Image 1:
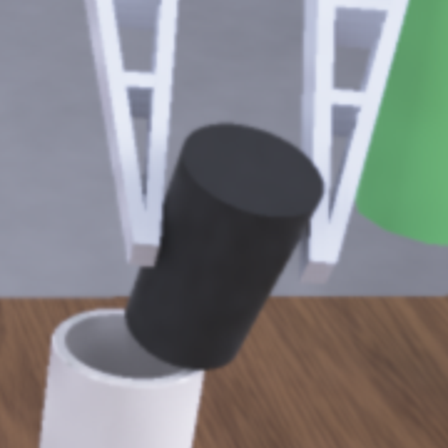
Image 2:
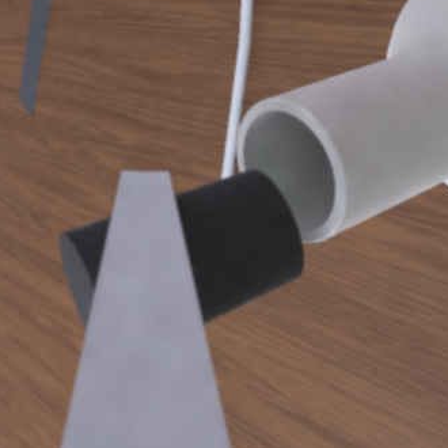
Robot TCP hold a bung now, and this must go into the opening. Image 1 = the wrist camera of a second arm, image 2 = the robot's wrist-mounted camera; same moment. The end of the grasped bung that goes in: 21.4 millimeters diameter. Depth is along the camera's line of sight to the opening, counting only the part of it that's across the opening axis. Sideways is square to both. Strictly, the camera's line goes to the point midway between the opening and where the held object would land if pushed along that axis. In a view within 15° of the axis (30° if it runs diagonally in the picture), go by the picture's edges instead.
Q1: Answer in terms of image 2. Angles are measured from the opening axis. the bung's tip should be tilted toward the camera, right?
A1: no

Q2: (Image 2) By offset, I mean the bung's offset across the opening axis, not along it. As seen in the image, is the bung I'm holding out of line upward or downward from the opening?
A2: downward

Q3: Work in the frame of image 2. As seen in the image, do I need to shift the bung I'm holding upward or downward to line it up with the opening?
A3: upward

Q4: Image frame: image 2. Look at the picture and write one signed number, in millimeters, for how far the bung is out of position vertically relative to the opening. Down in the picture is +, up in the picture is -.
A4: +7.1 mm

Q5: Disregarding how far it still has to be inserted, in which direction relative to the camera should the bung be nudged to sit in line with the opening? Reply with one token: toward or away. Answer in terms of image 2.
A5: toward

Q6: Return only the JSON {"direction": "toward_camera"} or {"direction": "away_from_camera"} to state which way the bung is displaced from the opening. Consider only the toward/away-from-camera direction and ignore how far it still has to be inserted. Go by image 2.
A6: {"direction": "away_from_camera"}
